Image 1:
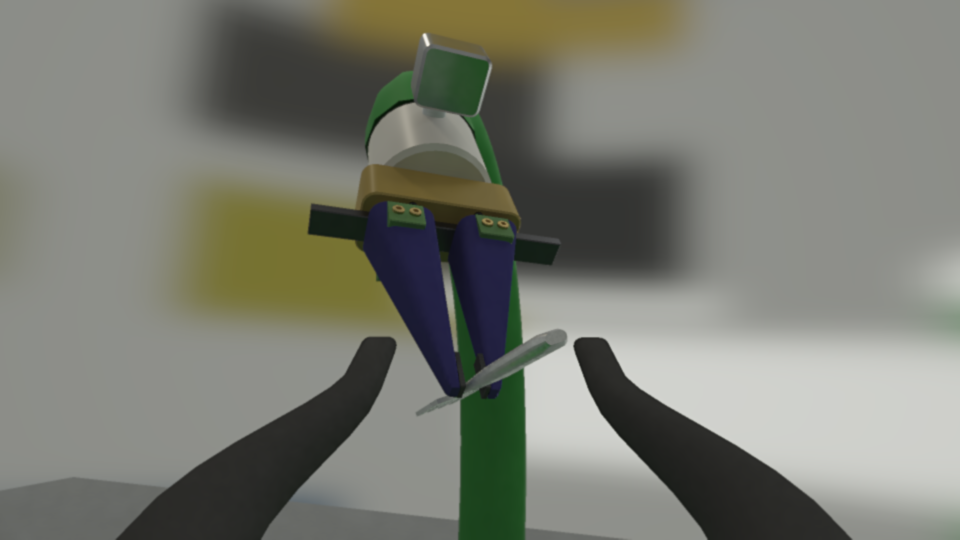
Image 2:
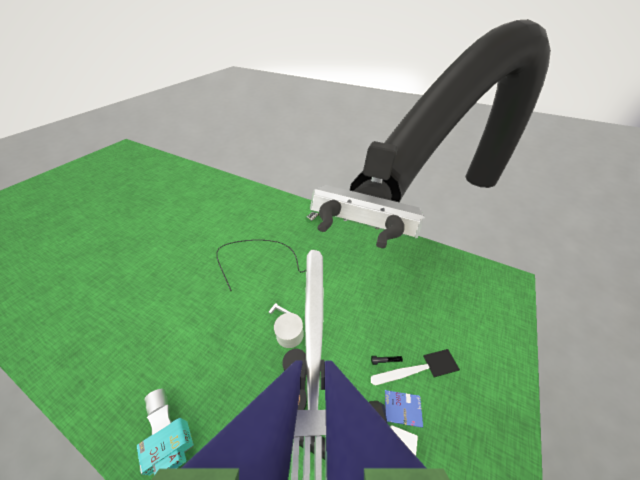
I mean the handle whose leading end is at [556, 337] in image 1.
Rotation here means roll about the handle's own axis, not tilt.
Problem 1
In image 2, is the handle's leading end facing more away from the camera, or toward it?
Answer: away

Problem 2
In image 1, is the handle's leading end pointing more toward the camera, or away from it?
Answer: toward

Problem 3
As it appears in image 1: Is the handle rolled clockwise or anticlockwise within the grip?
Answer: anticlockwise

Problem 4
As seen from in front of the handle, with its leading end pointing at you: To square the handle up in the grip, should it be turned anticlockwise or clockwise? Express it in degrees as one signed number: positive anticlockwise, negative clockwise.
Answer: -21

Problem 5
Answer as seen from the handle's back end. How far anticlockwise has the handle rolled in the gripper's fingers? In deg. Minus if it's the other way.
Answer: -21

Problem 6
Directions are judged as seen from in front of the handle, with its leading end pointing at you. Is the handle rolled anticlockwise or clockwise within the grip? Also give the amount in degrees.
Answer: 21° anticlockwise
